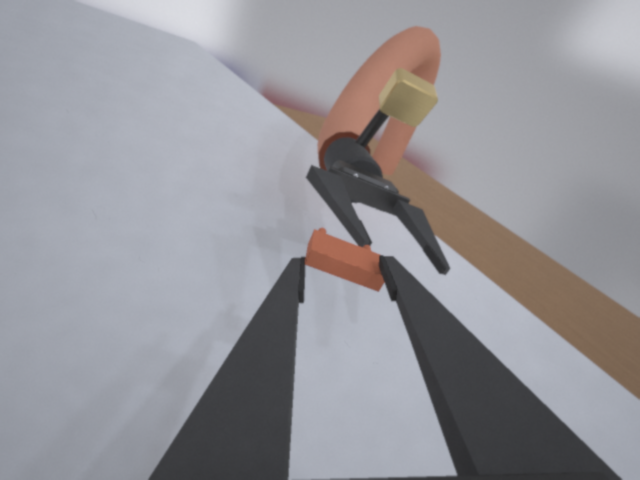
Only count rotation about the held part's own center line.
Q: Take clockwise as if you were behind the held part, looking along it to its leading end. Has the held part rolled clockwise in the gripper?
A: Yes
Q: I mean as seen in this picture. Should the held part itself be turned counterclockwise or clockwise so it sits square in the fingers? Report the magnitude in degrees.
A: Counterclockwise, 23 degrees
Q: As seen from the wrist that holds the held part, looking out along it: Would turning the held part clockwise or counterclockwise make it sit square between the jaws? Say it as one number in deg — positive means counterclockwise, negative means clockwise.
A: +23
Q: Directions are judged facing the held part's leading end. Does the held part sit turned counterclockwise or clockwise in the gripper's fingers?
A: Counterclockwise
